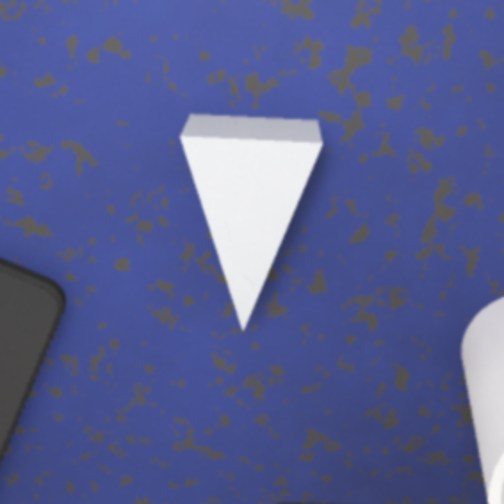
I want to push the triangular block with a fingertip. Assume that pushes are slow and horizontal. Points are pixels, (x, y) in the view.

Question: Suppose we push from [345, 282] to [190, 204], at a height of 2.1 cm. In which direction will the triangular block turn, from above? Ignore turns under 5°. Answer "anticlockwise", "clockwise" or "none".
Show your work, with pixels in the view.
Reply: In the view, it goes mostly left.
The center of mass is at [249, 193].
The push's line passes below the center of mass.
Pushing left, below the center of mass, turns it clockwise.
Answer: clockwise
